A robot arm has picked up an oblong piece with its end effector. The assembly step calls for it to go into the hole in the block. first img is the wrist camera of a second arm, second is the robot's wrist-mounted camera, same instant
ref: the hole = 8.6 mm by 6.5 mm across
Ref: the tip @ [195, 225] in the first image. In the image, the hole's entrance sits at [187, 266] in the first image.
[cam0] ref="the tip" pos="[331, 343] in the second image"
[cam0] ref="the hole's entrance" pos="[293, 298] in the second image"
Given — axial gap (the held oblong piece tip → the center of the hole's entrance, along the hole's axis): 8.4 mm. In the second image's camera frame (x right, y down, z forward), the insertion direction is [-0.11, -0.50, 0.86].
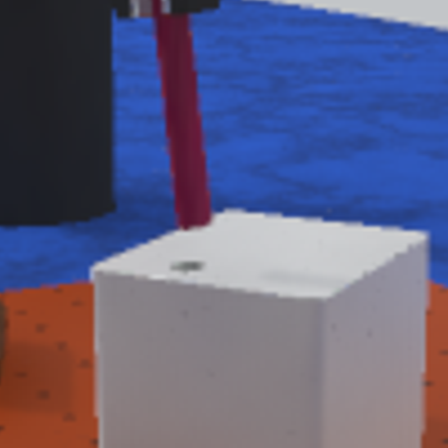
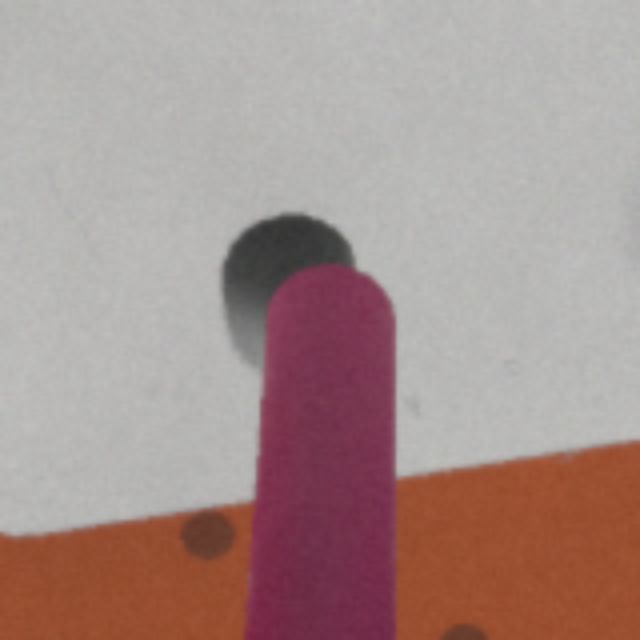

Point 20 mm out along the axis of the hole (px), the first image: [186, 170]
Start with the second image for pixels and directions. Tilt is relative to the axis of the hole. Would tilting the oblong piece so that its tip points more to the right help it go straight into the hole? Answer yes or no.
no
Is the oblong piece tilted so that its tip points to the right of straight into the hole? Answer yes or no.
yes
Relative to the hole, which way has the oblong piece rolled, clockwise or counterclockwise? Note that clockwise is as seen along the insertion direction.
Clockwise
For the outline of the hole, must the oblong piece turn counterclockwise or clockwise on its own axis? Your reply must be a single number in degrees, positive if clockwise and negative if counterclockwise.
-7
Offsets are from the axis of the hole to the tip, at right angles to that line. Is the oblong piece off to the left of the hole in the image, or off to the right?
It's off to the right.
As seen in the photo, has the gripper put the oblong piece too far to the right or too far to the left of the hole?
It has put it too far to the right.
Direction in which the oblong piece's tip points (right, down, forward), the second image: [0.00, -0.52, 0.85]
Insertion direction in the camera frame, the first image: [0.00, 0.97, 0.24]
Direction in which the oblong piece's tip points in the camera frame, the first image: [0.10, 0.98, 0.19]
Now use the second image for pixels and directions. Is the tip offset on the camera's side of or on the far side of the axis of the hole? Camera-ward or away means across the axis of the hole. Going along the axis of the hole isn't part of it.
Camera's side
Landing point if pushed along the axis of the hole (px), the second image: [314, 269]
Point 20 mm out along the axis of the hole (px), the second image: [335, 487]
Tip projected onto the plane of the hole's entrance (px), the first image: [195, 265]
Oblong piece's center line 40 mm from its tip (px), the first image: [173, 29]
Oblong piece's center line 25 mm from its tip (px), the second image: [321, 616]
